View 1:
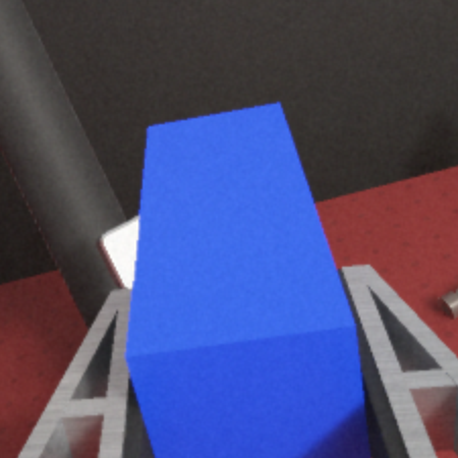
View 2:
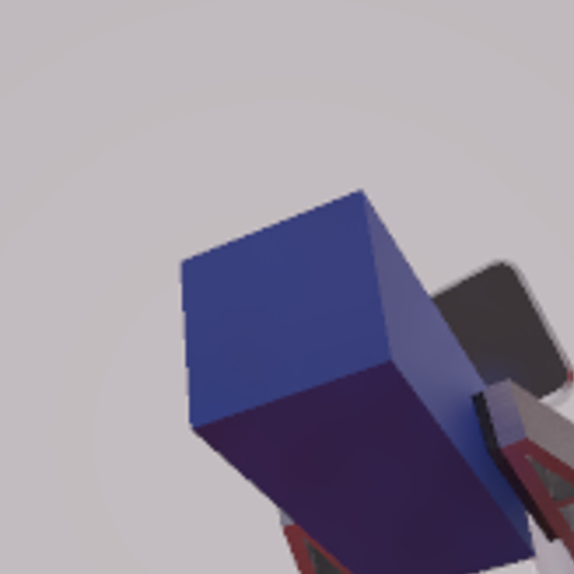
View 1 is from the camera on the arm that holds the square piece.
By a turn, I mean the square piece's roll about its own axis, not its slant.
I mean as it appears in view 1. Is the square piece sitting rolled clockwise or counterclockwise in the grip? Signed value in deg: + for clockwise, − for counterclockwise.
-3.4
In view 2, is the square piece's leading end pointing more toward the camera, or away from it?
Toward
